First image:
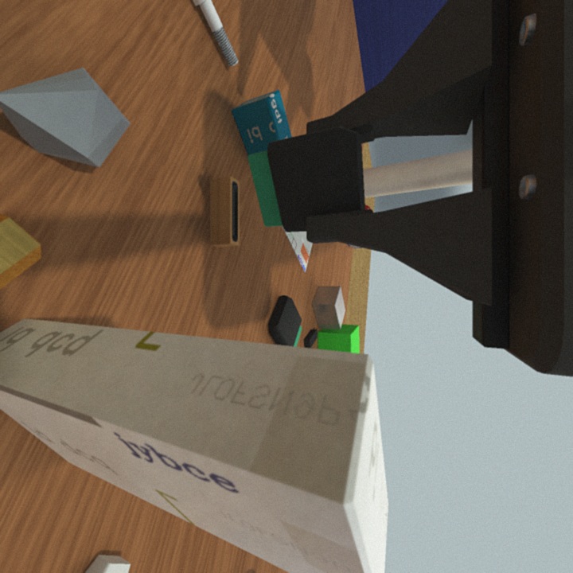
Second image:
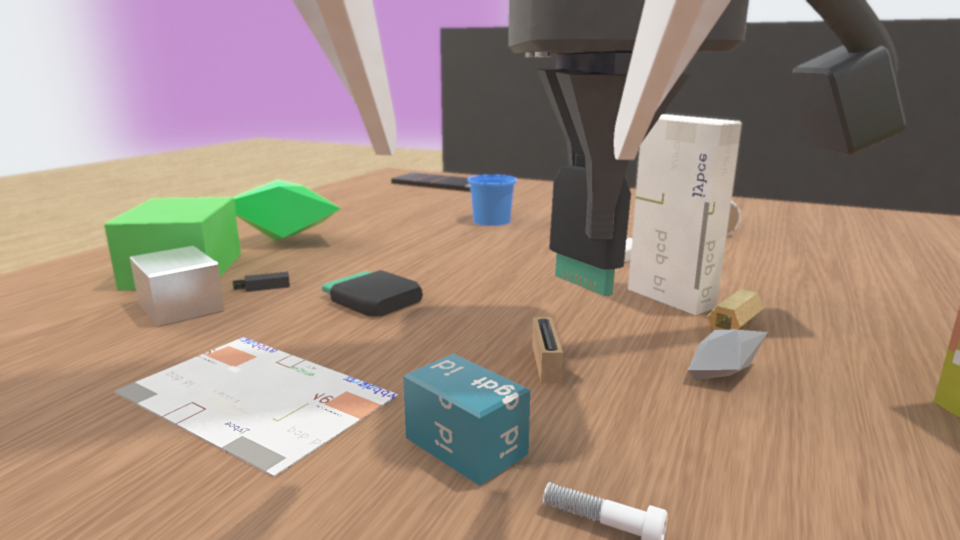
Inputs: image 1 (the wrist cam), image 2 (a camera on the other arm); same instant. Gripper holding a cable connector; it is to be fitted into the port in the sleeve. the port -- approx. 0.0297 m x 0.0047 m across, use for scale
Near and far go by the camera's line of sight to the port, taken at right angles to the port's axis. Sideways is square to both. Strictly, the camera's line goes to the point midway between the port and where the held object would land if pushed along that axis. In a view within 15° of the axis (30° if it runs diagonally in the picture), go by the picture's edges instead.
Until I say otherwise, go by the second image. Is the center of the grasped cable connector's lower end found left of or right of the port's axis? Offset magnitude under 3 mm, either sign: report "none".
right
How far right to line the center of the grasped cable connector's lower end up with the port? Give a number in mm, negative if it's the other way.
-12.4
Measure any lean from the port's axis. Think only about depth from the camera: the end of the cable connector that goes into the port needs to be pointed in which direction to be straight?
Away from the camera
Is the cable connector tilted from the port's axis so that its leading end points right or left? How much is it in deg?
1° left
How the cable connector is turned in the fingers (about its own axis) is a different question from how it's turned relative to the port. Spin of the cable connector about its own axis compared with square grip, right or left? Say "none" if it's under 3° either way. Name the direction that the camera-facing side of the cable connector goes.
right
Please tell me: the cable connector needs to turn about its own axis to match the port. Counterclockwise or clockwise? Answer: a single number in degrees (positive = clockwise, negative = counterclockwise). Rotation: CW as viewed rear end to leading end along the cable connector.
+31
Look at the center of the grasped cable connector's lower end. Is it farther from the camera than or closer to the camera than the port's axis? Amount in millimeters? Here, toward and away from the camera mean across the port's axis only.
0.4 mm closer
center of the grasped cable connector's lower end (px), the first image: (258, 192)
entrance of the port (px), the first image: (234, 211)
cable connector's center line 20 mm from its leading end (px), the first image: (302, 186)
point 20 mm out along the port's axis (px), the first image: (270, 206)
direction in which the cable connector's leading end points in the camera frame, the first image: [-0.89, -0.05, 0.45]
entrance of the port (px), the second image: (547, 333)
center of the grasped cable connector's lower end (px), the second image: (582, 284)
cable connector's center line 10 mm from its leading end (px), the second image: (584, 259)
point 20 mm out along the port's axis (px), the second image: (549, 285)
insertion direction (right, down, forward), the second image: [0.00, 0.94, 0.33]
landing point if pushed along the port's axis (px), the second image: (579, 336)
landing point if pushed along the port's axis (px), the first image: (218, 199)
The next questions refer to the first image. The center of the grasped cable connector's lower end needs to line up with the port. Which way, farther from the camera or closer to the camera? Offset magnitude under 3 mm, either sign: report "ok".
farther
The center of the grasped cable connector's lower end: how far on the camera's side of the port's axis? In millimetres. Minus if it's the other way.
+10.5
